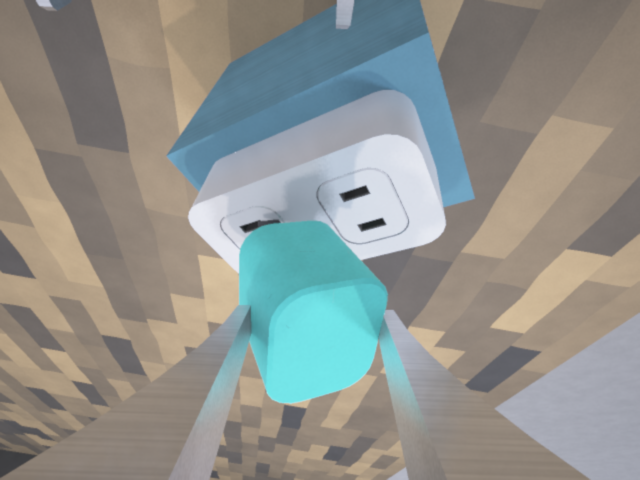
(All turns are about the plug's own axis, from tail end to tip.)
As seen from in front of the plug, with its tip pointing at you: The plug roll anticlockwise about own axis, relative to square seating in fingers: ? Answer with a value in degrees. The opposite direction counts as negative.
5
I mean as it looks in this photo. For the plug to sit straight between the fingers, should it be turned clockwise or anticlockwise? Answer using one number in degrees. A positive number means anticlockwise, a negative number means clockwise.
5
